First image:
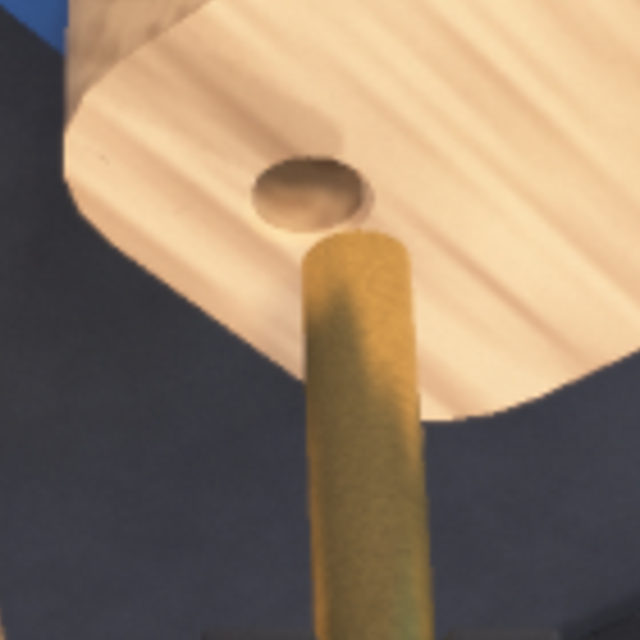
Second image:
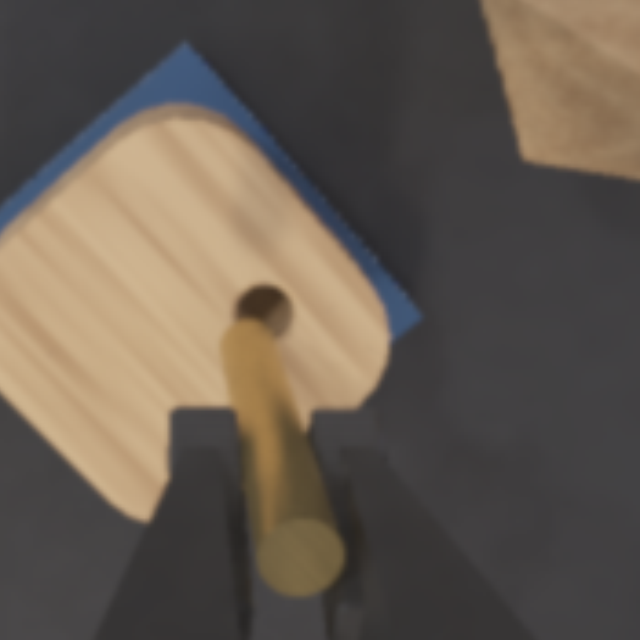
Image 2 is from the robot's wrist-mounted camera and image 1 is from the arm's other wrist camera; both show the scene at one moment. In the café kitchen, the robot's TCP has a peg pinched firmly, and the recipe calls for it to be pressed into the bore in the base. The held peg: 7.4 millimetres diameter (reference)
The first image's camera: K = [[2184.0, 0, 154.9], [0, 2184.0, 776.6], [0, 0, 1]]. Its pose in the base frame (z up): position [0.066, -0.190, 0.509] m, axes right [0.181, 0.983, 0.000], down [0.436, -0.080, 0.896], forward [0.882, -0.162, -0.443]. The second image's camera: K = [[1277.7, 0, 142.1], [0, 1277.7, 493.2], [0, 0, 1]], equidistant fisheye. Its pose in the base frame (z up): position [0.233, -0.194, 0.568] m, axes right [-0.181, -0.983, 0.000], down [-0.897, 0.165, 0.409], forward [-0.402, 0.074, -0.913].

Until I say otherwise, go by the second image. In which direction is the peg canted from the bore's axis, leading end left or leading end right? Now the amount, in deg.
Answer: 0°
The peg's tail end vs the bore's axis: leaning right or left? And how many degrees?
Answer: 0°
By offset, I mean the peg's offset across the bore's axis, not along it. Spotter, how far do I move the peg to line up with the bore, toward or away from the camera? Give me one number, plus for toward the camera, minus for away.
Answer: +1.4 mm
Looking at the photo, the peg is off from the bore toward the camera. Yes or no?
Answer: No
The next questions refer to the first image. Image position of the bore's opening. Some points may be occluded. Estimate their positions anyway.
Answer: (307, 202)
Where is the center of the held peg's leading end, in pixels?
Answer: (355, 266)
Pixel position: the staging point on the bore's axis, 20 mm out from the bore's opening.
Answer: (317, 440)
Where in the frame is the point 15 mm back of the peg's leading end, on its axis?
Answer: (365, 452)
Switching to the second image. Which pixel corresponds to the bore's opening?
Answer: (265, 313)
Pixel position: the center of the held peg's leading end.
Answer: (248, 347)
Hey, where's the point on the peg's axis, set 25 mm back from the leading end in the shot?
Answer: (265, 416)
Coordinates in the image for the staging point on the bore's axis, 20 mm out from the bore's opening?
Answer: (280, 360)
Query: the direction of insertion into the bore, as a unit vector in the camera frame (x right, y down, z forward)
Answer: [0.00, -0.41, 0.91]
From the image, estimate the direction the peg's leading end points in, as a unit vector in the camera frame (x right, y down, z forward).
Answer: [0.00, -0.41, 0.91]
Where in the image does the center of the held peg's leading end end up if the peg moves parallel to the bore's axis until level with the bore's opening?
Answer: (243, 330)
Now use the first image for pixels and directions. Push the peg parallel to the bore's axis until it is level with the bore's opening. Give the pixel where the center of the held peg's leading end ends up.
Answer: (351, 179)
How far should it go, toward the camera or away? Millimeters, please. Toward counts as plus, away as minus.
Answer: -2.1 mm
